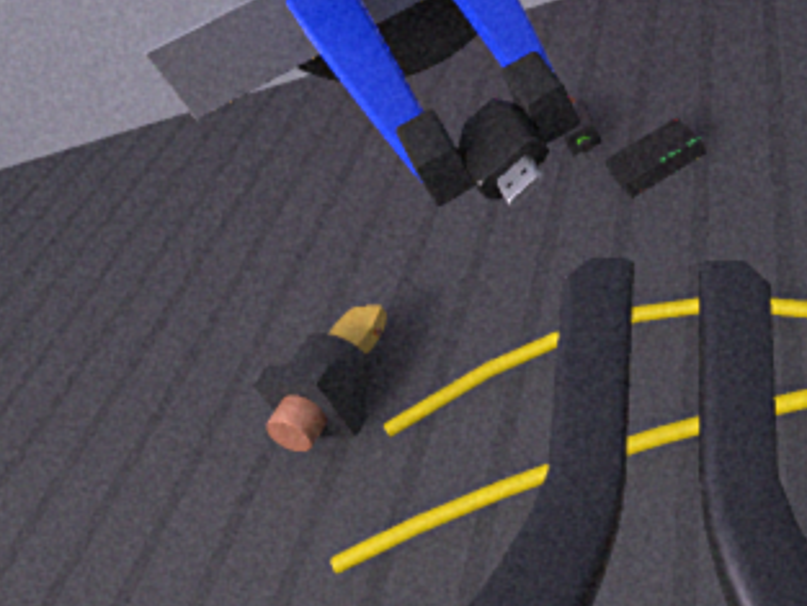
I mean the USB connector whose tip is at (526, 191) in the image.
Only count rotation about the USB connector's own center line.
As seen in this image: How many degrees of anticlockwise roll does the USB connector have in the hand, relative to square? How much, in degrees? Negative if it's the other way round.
16.4
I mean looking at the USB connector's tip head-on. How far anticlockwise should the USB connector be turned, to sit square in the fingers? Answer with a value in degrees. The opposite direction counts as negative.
-16.4
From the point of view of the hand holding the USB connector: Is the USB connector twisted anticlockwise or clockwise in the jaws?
Clockwise
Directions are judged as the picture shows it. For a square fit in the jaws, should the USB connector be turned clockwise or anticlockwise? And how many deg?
Clockwise, 16.4°
